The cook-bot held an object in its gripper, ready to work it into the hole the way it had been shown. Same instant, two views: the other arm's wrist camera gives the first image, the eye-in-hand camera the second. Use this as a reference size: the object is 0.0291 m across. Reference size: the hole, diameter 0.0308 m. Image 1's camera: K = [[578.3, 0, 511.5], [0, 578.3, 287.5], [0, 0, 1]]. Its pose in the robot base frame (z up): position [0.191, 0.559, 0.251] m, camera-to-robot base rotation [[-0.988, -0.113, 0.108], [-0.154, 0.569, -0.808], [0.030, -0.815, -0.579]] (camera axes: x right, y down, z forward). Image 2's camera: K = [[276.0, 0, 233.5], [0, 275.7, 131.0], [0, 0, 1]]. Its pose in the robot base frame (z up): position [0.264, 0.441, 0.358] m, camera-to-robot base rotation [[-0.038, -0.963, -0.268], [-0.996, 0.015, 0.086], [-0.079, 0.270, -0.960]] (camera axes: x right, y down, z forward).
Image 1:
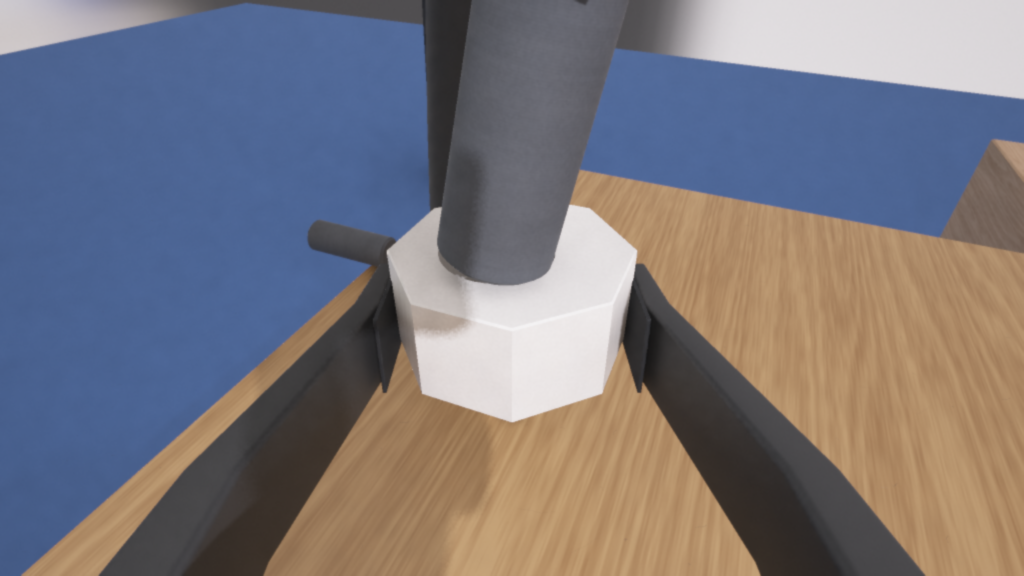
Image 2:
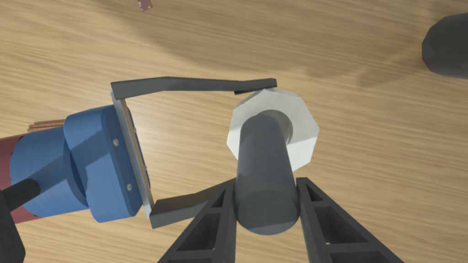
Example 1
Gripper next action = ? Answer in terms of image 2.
Tilt the object's back end 11° toward the top of the picture, pivoting on its tip. Shift the object 6.7 mm right and 0.7 mm toward the top of the picture. Then guide it straight in.

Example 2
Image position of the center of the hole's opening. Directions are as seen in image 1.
[497, 250]

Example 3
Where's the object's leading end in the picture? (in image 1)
[494, 255]

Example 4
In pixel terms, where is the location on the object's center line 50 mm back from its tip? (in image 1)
[539, 48]

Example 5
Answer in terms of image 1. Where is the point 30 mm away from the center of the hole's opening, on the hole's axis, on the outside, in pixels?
[495, 139]

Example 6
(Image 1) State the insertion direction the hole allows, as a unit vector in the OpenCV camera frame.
[0.00, 0.81, 0.58]

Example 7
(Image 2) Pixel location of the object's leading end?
[261, 132]

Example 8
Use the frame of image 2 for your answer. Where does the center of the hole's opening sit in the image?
[270, 131]

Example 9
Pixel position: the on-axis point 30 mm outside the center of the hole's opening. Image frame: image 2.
[273, 143]

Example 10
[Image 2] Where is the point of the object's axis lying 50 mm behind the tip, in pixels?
[264, 173]

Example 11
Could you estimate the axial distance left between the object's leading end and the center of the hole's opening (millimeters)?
2.6 mm

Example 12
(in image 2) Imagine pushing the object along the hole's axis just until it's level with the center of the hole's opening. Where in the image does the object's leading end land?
[261, 132]

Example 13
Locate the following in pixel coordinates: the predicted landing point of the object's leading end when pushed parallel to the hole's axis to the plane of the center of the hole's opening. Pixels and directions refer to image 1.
[494, 264]
